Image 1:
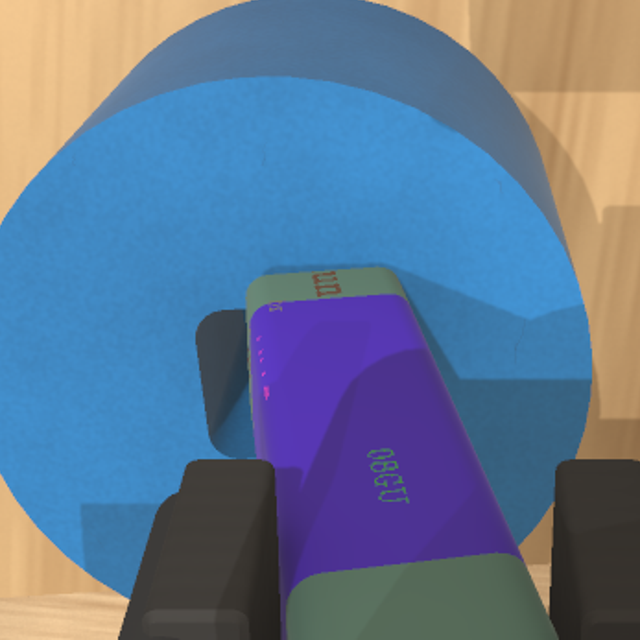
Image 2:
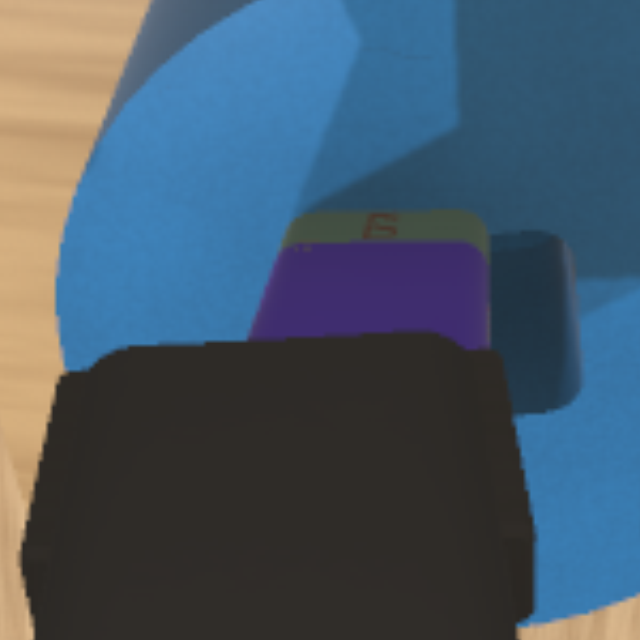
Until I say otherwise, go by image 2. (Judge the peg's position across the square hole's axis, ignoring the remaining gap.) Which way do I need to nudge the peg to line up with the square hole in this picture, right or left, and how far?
Right, 6.9 mm
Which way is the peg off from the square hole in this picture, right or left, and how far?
Left, 6.9 mm
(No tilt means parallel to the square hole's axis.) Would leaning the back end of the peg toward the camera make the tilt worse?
Yes
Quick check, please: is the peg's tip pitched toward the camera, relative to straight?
No
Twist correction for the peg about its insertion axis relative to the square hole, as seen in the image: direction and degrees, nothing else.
counterclockwise 4°
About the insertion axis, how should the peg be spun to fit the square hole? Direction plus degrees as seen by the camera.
CCW 4°
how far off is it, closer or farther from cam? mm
closer, 4.7 mm
